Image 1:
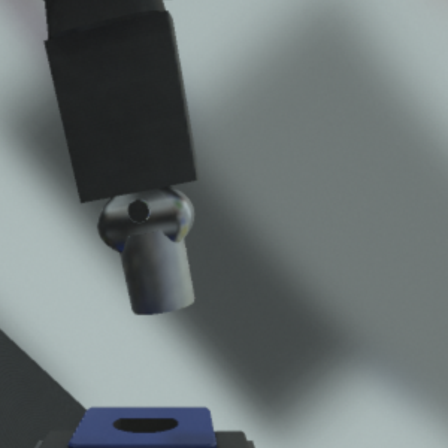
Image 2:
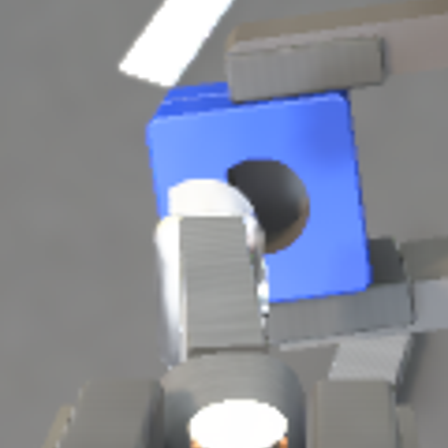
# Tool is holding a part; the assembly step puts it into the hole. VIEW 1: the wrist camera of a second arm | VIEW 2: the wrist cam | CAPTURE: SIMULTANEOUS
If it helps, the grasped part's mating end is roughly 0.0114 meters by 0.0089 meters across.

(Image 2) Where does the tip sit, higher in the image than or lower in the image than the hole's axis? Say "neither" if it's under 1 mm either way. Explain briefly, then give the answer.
Tip at (202, 227), hole at (260, 206)
Gap along the axis ≈ 20.1 mm
Pushed straight in, it lands at (215, 185)
Its miss has a component of 21.1 px up in the image
Scale that way ≈ 8.31 px/mm
Offset = 21.1 / 8.31 = 2.5 mm
Answer: Higher

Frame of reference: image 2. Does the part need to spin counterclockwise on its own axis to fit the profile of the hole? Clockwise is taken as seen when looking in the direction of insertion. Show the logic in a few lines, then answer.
Across its tip, its midline runs from (161, 229) to (242, 226)
Matched to the hole, that would run from (162, 233) to (242, 221)
So it's rolled about 8° clockwise
Answer: Yes

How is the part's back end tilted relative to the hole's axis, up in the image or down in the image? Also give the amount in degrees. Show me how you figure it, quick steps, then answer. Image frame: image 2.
Tip at (202, 227)
30 mm back along its center line: (218, 367)
If it were straight, that would be at (176, 312)
The difference has a component of 56.9 px down in the image
At about 11.04 px/mm, that's 56.9 / 11.04 = 5.2 mm
Its back end leans asin(5.2 / 30) = 10° that way, so its tip points up in the image
Answer: 10 deg down

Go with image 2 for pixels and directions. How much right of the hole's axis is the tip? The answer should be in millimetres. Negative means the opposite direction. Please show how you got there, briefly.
Tip at (202, 227), hole at (260, 206)
Gap along the axis ≈ 20.1 mm
Pushed straight in, it lands at (215, 185)
Its miss has a component of 45.0 px left
Scale that way ≈ 8.53 px/mm
Offset = 45.0 / 8.53 = 5.3 mm
Answer: -5.3
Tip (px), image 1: (163, 307)
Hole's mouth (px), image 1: (145, 423)
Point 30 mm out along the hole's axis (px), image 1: (143, 250)
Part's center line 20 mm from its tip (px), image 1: (140, 191)
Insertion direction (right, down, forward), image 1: [0.00, 0.98, 0.21]
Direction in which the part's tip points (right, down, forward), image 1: [0.19, 0.94, 0.30]
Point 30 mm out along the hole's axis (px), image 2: (249, 276)
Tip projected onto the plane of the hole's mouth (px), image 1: (164, 415)

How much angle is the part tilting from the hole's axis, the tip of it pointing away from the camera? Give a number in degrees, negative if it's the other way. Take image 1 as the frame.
5

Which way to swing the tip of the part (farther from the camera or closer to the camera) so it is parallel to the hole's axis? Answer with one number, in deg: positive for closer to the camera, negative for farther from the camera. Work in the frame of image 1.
5
